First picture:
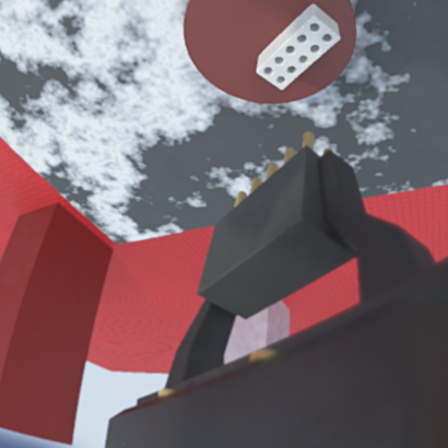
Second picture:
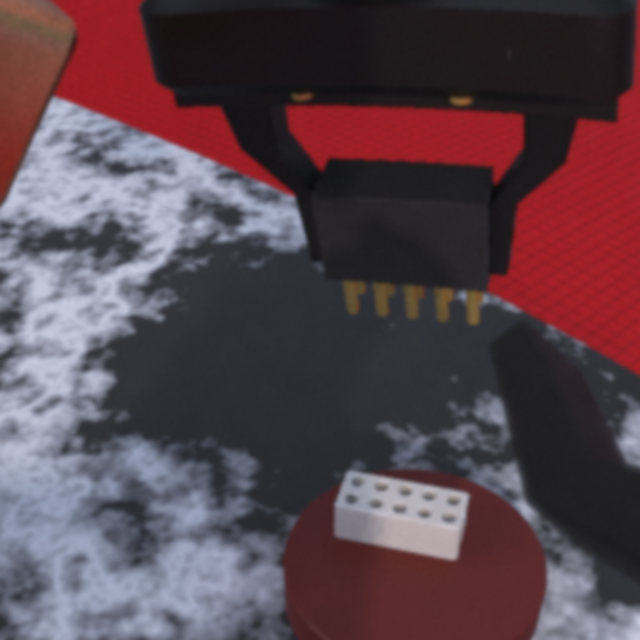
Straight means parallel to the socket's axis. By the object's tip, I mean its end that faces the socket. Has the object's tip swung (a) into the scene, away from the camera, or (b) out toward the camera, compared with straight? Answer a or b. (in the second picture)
a
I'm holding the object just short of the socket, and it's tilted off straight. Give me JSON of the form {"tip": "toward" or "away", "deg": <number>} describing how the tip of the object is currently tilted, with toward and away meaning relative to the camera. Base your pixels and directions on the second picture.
{"tip": "away", "deg": 8}
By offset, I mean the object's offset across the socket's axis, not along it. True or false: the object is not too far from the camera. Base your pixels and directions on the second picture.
True
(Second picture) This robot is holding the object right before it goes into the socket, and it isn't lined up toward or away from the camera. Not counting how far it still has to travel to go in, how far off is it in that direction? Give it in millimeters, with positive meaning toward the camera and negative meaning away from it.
+5.0 mm
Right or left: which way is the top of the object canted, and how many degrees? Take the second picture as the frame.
Left, 7 degrees
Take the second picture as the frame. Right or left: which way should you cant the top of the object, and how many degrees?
Right, 7 degrees
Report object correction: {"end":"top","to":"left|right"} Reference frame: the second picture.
{"end":"top","to":"right"}
